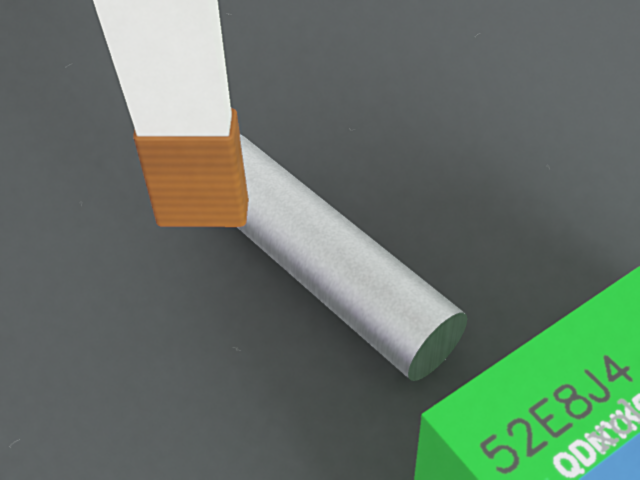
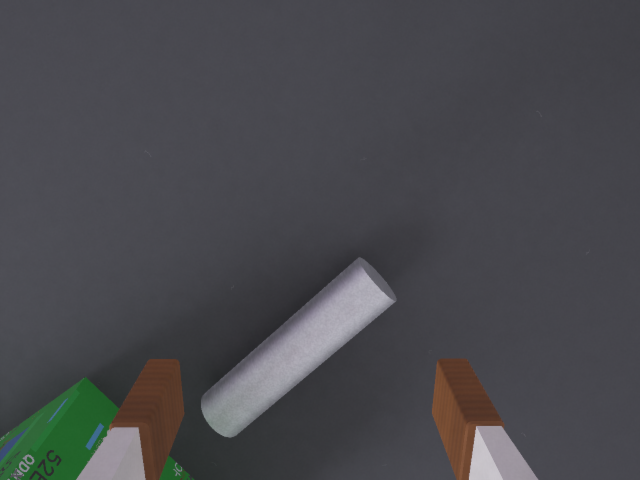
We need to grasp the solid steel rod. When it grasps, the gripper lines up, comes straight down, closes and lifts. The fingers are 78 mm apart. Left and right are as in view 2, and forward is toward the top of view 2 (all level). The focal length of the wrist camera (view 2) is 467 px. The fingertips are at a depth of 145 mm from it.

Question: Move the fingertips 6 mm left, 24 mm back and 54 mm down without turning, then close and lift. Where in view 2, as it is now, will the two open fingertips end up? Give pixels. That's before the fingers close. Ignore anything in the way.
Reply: [205, 357] and [384, 357]

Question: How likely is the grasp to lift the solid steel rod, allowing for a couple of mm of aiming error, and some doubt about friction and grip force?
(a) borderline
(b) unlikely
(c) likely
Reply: b
